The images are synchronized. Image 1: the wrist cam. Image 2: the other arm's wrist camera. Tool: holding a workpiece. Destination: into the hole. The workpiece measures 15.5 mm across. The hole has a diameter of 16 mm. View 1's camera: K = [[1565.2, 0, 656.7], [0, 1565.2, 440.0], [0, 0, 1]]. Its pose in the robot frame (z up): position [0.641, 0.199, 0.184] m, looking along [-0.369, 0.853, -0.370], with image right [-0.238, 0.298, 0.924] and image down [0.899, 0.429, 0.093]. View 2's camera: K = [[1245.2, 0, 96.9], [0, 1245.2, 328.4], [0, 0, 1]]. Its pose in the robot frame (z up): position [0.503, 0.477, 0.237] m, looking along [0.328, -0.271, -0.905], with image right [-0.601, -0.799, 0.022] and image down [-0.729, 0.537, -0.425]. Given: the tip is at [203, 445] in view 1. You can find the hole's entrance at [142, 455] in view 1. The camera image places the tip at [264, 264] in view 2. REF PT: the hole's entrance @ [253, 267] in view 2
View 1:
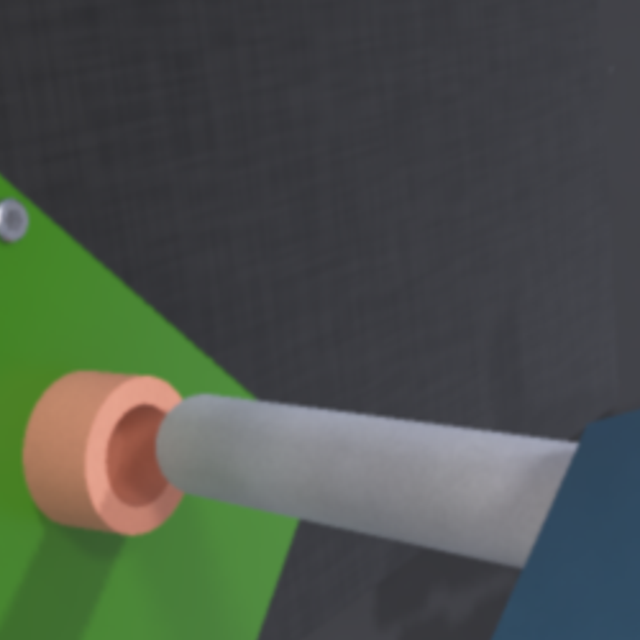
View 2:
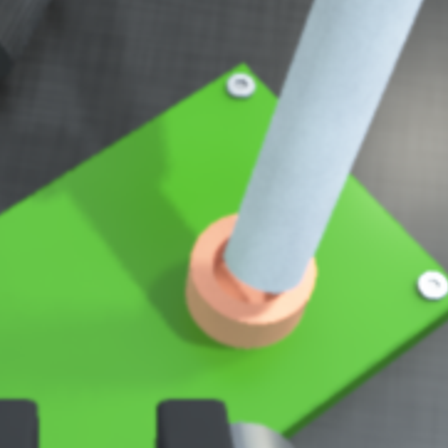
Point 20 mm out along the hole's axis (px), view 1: [250, 468]
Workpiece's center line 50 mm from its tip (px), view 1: [398, 479]
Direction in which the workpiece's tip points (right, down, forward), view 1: [-0.71, -0.09, 0.70]
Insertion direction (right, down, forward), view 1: [-0.92, -0.09, 0.37]
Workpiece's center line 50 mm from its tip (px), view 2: [354, 34]
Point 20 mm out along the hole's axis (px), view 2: [268, 214]
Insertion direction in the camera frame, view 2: [-0.02, 0.42, 0.91]
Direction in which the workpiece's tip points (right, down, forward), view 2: [-0.20, 0.70, 0.69]
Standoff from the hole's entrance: 8.7 mm
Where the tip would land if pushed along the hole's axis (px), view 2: [257, 285]
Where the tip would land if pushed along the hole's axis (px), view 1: [157, 439]
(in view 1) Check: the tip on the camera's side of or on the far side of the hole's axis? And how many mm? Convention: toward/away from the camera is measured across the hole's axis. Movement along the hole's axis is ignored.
Far side, 3.0 mm
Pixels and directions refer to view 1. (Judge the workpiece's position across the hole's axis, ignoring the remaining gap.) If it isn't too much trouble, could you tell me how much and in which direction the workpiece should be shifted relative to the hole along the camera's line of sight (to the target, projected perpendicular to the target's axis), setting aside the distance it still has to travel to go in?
3.0 mm toward the camera
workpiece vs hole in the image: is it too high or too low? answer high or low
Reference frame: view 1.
high
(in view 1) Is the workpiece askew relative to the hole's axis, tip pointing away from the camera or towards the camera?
Away
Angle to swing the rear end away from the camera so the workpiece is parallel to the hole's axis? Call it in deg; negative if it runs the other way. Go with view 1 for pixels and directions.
22
